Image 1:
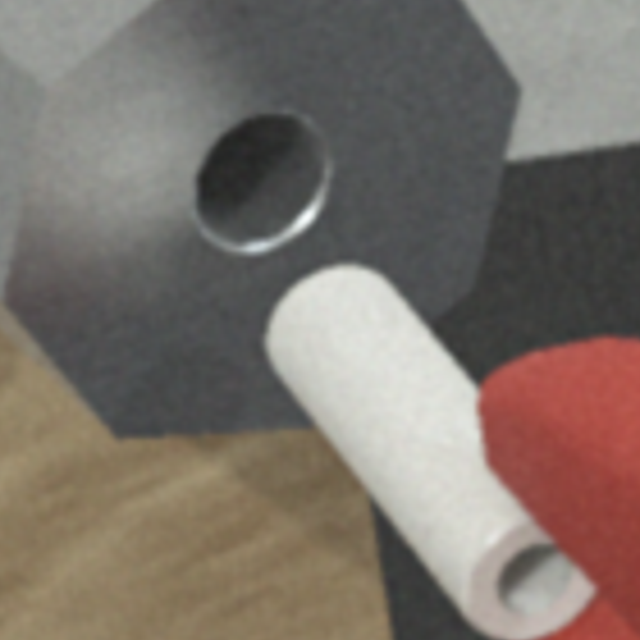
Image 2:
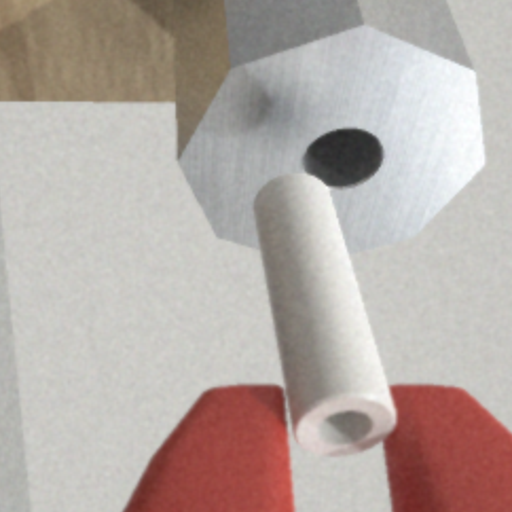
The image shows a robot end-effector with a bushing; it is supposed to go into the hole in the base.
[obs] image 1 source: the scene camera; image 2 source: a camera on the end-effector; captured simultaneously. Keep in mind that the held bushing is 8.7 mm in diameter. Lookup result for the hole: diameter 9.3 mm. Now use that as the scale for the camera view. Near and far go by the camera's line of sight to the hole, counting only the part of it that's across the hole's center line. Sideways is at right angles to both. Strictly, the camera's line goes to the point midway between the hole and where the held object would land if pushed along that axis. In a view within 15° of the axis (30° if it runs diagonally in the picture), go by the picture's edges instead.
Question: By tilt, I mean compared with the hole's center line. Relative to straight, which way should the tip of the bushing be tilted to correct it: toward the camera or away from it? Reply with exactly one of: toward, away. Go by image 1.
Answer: toward

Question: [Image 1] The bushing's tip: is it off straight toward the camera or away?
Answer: Away, by 5°.

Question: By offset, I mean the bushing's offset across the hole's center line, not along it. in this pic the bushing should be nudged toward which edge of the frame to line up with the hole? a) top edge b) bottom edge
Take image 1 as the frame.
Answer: a

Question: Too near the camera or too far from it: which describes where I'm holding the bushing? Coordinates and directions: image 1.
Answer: Too far from it.

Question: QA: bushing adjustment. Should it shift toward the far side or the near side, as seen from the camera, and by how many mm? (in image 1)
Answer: Near side, 5.7 mm

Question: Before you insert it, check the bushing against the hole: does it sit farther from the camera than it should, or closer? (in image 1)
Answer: Farther

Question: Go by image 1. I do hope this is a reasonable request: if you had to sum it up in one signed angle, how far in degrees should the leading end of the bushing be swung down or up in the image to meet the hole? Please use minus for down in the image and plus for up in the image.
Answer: -6°
